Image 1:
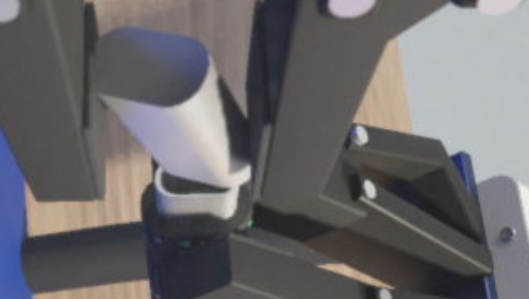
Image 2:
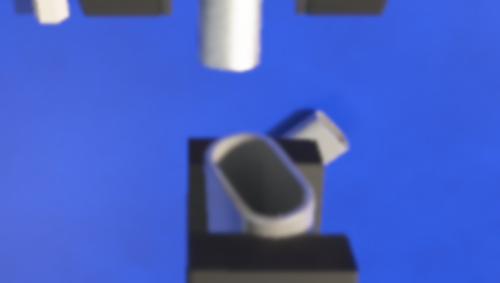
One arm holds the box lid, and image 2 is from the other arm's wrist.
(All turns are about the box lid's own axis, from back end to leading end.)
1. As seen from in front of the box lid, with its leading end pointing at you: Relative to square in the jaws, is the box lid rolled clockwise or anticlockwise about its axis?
anticlockwise

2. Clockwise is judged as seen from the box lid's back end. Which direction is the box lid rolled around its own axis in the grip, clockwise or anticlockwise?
clockwise

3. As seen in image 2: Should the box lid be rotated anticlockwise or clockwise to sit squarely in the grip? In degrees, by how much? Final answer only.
24° clockwise

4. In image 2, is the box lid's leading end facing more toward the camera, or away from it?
toward

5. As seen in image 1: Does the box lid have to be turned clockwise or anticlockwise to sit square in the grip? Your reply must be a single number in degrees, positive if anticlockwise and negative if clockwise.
24

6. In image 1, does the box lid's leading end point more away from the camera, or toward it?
away
